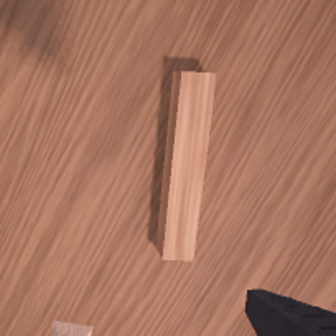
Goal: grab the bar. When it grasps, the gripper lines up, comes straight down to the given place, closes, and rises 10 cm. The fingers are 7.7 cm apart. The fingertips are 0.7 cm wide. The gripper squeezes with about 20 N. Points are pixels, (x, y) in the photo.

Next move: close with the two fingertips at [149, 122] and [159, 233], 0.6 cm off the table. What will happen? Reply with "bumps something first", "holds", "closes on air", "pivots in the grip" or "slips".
bumps something first
